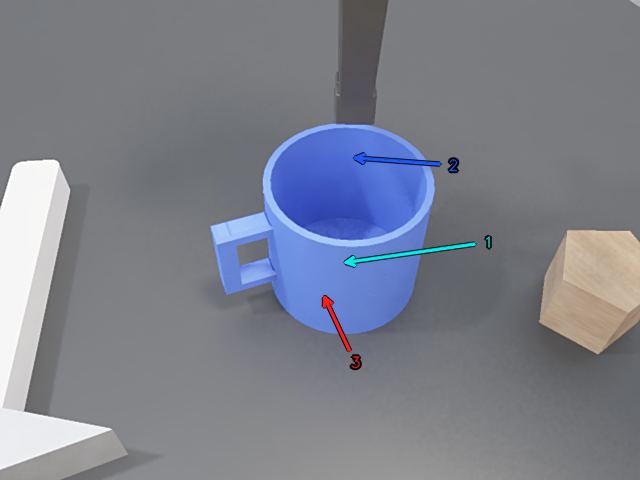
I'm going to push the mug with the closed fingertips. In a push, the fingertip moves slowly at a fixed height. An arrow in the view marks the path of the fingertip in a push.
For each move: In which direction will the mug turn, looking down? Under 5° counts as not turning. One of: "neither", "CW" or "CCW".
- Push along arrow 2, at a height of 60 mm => CCW
